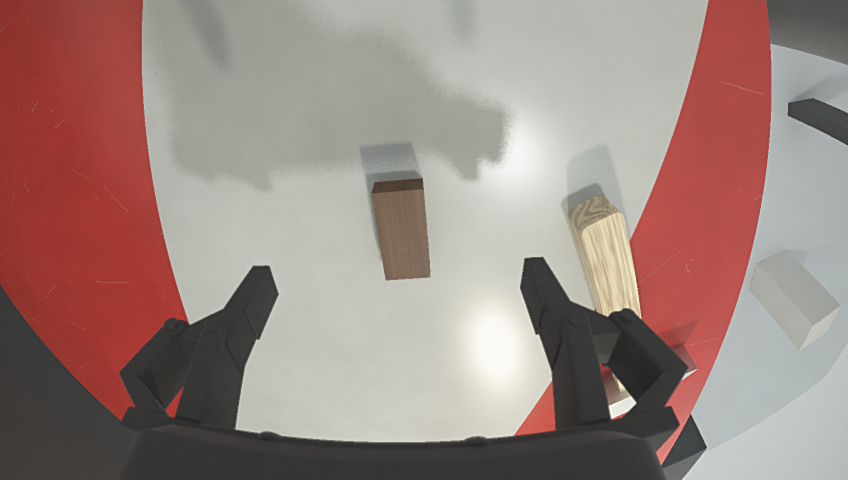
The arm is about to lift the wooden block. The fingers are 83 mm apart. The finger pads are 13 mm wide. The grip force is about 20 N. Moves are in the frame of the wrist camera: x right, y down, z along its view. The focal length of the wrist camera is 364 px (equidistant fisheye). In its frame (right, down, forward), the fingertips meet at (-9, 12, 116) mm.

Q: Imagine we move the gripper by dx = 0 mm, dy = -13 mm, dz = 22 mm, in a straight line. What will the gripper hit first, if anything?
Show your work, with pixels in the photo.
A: Path of the gripper's tip: (394, 278) to (398, 237)
Height above the table: 52 mm to 26 mm
Nothing is in the way.
Answer: Nothing
